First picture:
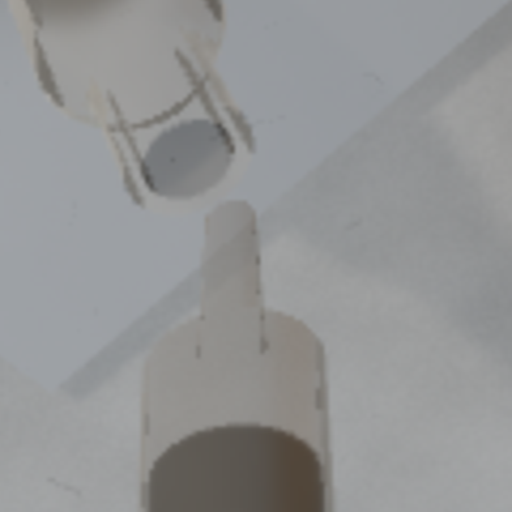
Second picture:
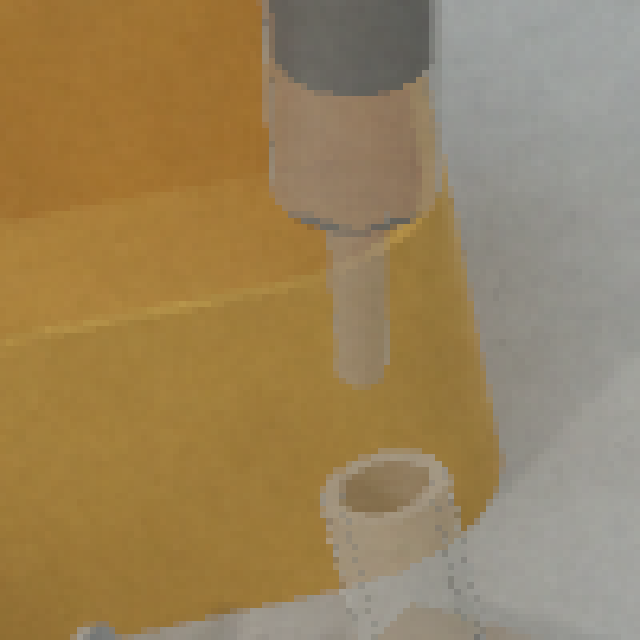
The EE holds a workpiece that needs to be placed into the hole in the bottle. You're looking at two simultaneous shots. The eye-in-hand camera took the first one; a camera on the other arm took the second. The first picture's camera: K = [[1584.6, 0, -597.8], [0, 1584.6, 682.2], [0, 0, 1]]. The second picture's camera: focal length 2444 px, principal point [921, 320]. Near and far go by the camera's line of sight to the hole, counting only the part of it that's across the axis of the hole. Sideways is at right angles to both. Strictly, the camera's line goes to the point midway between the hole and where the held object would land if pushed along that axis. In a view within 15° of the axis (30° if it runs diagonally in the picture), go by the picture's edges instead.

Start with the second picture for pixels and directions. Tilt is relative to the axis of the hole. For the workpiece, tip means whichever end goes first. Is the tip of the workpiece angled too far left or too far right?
Too far left

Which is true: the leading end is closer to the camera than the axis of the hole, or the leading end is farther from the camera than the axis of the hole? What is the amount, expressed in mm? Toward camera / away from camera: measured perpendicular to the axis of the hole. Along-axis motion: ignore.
1.3 mm farther

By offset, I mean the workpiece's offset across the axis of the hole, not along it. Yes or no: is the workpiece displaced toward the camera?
No

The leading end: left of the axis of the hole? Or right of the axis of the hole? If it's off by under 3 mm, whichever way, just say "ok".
ok

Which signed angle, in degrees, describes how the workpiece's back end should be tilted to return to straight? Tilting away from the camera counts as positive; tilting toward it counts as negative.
+11°

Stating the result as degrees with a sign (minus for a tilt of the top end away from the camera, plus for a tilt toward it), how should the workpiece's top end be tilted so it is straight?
-11°
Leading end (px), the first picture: [230, 218]
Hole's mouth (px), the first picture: [187, 160]
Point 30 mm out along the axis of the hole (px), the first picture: [264, 314]
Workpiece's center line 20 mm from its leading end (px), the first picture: [232, 361]
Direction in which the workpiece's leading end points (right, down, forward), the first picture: [0.28, -0.79, 0.55]
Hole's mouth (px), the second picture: [384, 487]
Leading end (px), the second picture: [361, 370]
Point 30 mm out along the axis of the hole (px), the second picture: [315, 205]
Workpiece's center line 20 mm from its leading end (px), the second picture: [356, 194]
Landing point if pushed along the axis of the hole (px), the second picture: [387, 478]
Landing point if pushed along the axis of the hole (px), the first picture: [201, 162]
